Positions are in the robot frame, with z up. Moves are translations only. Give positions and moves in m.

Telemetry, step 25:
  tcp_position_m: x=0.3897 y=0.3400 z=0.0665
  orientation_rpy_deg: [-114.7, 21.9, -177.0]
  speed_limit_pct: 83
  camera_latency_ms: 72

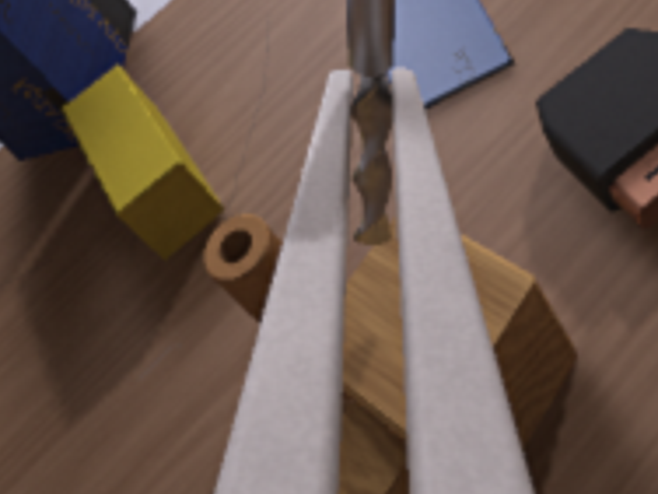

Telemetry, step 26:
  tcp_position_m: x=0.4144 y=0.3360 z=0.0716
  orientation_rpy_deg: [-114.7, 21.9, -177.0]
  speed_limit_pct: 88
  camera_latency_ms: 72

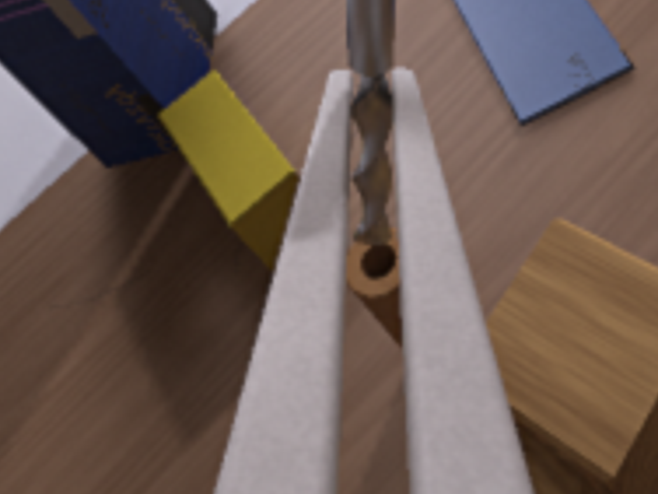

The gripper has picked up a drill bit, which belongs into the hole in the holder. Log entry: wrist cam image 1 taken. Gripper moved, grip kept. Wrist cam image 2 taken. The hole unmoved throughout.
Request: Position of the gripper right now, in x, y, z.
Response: x=0.4144 y=0.3360 z=0.0716
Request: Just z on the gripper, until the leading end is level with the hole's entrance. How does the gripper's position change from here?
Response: x=0.0000 y=0.0000 z=-0.0075
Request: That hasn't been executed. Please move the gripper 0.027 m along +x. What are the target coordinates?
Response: x=0.4414 y=0.3360 z=0.0716
